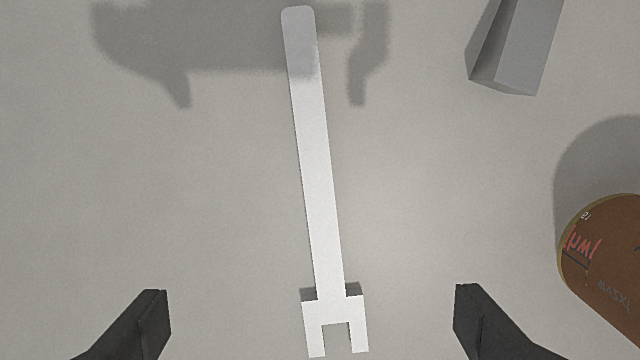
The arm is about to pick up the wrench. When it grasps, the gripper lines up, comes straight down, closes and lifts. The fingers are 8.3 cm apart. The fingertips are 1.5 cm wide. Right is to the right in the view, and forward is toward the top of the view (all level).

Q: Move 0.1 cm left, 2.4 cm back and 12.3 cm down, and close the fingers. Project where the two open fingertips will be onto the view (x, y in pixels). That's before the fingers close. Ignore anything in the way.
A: [241, 233] and [381, 230]

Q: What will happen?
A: It's held firmly, and lifts cleanly.
